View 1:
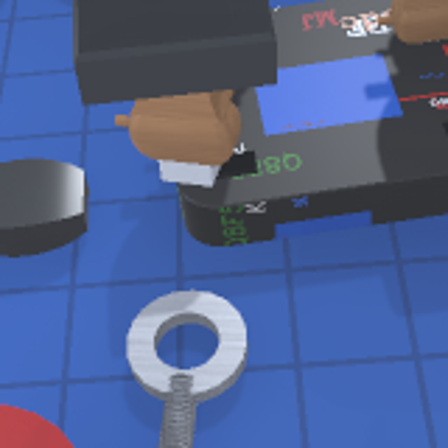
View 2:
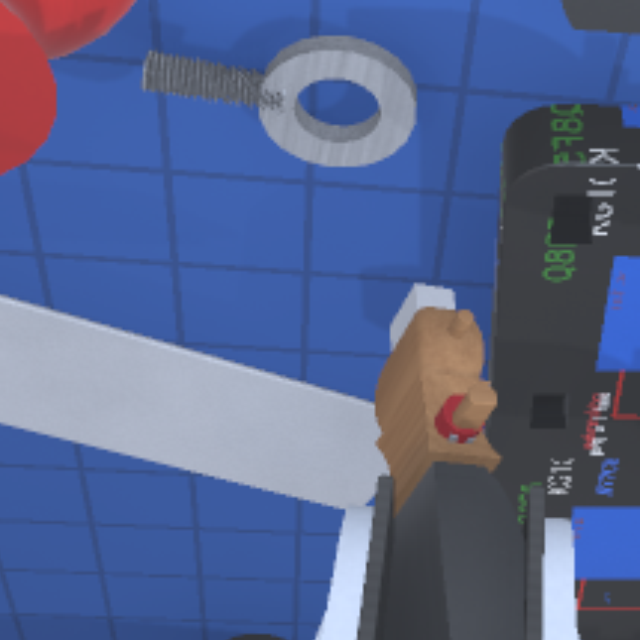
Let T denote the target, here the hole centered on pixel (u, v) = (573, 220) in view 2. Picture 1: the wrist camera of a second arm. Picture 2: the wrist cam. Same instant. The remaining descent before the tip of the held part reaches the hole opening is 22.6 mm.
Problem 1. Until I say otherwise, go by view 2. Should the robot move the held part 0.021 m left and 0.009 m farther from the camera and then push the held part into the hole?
No. That move goes the wrong way. Swing the held part's back end 6° left, pivoting on its tip. Twist it 21° counterclockwise, as seen from its back end. Shift the held part 0.021 m right and 0.009 m farther from the camera. Then slide it straight in.

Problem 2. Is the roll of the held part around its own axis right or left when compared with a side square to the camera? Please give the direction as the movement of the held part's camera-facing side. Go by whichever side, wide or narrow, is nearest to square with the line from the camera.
Right

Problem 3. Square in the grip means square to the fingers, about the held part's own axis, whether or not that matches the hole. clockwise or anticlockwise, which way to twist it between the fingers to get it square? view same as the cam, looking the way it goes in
anticlockwise

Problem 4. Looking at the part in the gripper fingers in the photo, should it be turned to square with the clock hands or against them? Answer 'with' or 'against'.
against
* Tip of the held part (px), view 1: [191, 174]
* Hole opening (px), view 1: [231, 165]
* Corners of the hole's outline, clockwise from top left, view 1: [204, 157], [254, 150], [259, 173], [207, 180]
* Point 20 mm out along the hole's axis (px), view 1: [223, 93]
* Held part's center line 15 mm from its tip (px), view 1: [182, 104]
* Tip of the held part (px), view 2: [420, 307]
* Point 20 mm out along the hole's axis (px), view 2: [583, 330]
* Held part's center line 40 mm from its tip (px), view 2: [452, 623]
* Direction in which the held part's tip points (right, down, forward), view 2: [-0.14, -0.68, 0.72]
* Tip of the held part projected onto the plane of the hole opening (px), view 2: [426, 179]
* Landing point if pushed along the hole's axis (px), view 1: [204, 255]
